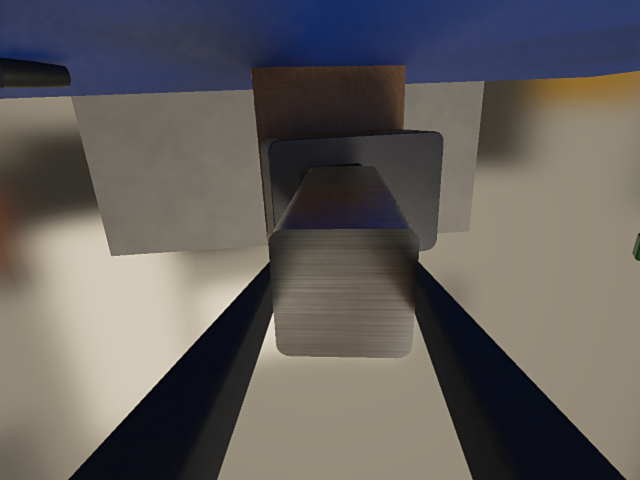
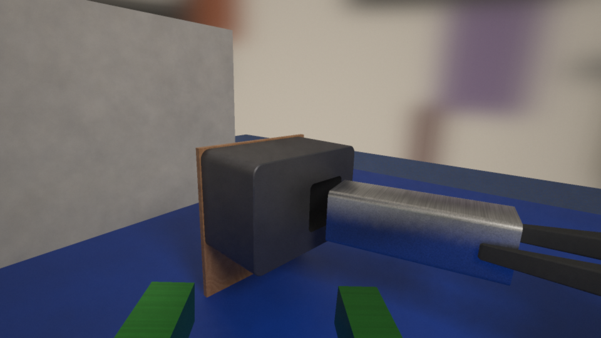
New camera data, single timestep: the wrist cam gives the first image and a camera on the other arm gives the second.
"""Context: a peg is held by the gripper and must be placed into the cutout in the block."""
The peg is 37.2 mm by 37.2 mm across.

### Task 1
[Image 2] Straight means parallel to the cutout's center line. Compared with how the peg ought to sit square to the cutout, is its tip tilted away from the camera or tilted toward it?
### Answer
Toward it

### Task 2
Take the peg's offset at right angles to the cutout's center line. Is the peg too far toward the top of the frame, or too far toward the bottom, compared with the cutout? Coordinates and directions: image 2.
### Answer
Too far toward the bottom

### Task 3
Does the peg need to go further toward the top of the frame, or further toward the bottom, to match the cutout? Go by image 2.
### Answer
Further toward the top

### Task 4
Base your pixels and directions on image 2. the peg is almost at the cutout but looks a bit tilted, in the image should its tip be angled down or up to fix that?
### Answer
its tip should be angled up.

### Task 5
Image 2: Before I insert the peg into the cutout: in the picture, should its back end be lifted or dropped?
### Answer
Dropped

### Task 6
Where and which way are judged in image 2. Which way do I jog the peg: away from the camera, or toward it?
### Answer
away
